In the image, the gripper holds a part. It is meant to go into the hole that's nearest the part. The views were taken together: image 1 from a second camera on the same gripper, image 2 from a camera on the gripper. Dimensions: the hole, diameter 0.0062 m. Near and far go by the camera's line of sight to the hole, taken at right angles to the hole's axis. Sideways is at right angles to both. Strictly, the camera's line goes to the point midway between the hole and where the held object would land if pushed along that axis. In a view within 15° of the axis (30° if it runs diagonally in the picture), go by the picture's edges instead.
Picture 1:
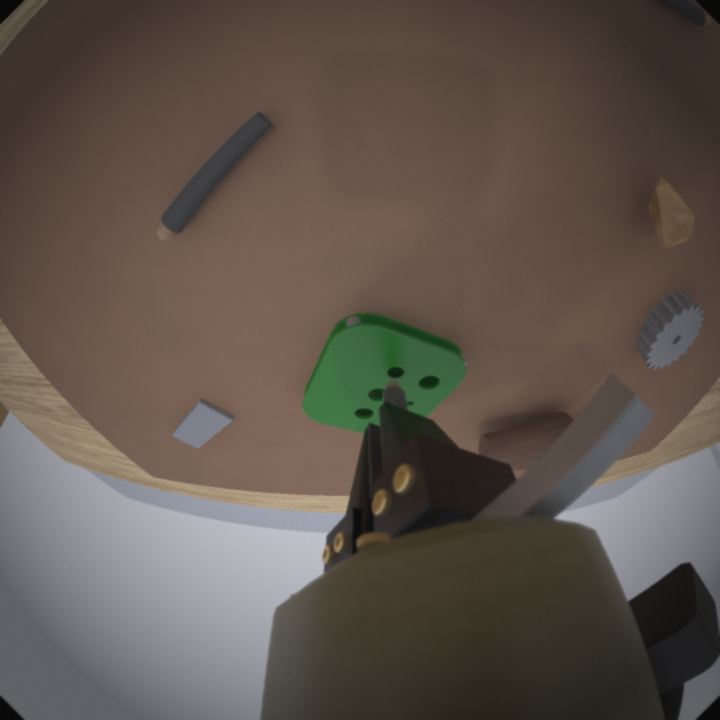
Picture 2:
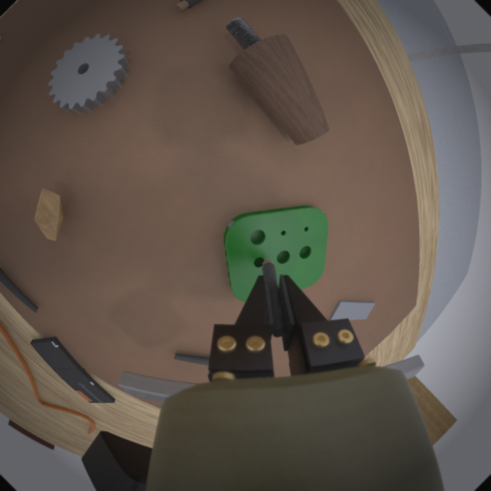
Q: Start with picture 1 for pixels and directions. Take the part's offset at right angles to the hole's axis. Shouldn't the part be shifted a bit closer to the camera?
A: Yes
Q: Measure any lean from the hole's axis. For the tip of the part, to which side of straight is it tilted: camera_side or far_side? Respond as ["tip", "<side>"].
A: ["tip", "far_side"]
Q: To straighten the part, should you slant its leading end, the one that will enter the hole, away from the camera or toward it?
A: toward
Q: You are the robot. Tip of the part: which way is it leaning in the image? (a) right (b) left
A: b
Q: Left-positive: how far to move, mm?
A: -1 mm
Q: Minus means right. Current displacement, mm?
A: 1 mm
